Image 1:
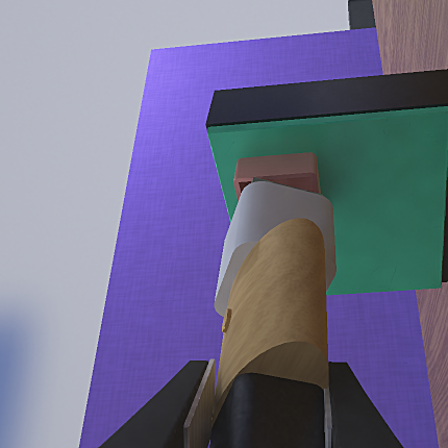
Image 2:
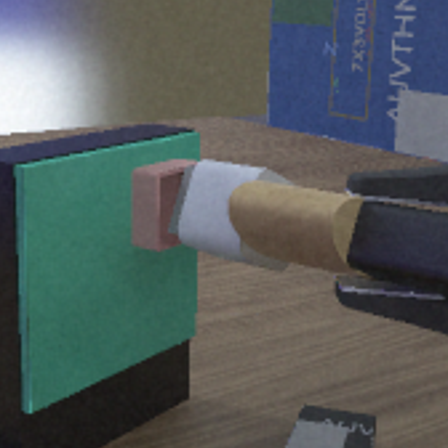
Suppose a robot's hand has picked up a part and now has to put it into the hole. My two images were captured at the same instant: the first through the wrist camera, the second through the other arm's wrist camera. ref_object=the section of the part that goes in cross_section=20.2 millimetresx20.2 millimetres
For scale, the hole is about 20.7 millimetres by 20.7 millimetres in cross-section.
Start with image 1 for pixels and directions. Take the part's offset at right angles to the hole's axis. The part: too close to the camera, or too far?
Too close
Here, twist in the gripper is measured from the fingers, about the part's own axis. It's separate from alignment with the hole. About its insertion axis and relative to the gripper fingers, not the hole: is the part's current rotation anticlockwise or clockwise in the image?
clockwise
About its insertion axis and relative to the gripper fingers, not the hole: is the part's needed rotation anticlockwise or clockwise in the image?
anticlockwise
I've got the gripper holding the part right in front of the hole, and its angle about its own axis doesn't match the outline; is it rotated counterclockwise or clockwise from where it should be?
It's rotated 24.5° clockwise from where it should be.
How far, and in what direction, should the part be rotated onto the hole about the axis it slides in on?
24.5 degrees counterclockwise
